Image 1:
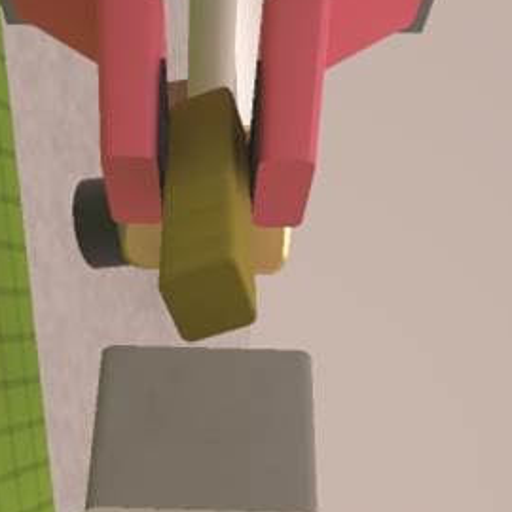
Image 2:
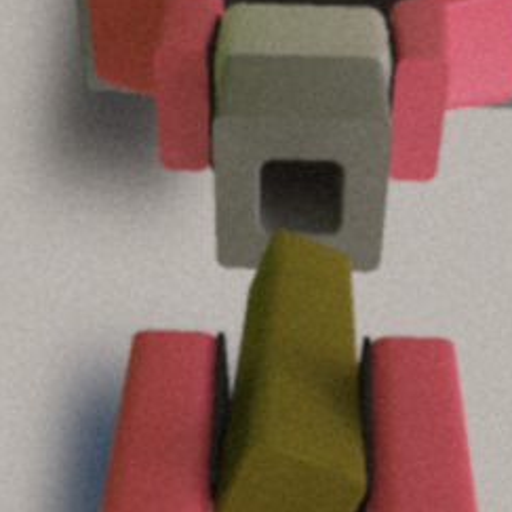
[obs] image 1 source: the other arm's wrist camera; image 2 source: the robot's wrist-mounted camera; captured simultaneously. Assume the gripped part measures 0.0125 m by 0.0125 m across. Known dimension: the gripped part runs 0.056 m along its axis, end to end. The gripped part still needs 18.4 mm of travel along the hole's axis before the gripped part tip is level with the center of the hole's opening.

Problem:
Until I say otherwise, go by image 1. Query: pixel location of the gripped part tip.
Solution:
(208, 303)
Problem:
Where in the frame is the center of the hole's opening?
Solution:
(205, 413)
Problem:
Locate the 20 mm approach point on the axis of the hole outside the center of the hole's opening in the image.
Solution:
(208, 309)
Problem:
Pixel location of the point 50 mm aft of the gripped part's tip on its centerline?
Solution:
(208, 141)
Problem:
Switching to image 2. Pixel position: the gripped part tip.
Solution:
(299, 277)
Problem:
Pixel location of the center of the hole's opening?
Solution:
(300, 198)
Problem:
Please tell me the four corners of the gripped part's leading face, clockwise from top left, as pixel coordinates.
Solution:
(277, 228), (351, 257), (320, 323), (248, 296)
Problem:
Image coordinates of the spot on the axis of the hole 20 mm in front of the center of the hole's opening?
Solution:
(300, 267)
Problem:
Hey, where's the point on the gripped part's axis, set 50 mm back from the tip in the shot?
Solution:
(289, 473)
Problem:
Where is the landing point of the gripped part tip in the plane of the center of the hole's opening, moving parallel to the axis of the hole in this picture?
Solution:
(299, 213)
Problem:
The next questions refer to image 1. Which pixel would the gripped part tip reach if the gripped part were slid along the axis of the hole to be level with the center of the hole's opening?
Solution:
(205, 401)
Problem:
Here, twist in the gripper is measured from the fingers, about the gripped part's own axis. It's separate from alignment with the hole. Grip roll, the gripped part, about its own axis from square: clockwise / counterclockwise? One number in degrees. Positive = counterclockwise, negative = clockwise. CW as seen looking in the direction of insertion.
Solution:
-21
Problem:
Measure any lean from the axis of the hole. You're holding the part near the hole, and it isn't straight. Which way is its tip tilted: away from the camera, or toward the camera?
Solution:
toward
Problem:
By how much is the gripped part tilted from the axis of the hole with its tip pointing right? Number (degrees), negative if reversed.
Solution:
1
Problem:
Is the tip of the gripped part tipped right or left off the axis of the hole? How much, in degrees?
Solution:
right, 1 deg
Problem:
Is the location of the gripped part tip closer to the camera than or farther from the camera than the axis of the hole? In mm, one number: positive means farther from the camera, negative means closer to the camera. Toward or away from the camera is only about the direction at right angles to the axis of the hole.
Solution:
-2.8
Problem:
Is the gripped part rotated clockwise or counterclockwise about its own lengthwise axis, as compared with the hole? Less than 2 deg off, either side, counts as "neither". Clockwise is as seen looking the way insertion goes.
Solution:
clockwise
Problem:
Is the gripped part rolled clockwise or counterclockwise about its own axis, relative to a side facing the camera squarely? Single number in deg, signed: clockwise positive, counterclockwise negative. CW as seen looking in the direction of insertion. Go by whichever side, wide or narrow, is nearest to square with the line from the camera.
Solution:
20
